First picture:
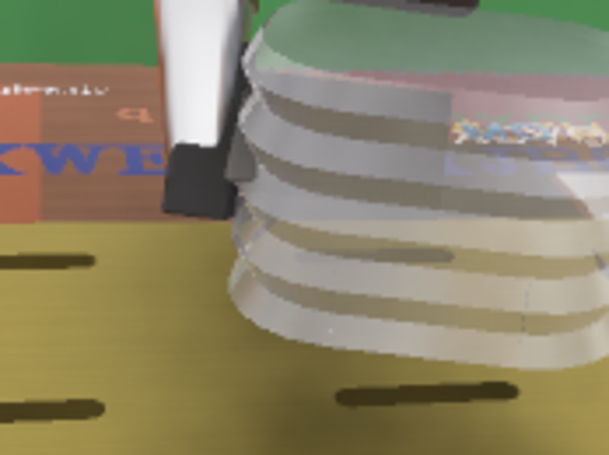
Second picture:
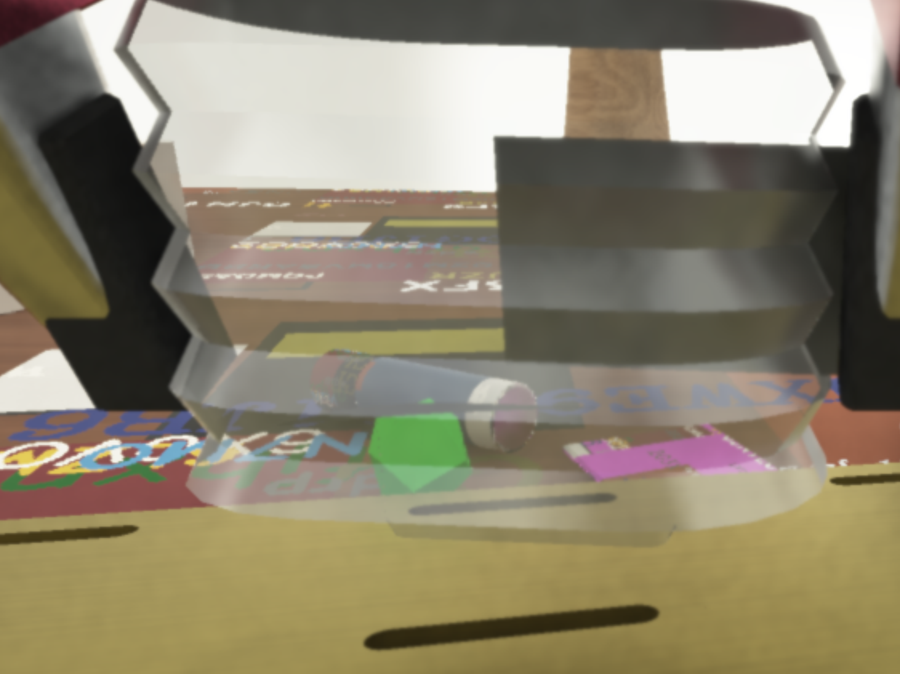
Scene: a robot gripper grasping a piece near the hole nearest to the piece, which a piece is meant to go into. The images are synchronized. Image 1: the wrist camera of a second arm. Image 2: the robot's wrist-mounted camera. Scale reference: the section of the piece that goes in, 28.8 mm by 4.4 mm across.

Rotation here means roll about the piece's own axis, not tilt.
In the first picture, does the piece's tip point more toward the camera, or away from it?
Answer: away
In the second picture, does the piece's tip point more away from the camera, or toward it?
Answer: away
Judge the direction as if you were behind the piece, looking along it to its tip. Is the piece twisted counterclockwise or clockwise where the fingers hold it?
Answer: clockwise
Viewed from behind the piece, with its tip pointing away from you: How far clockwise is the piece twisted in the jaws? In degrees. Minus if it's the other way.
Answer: 2
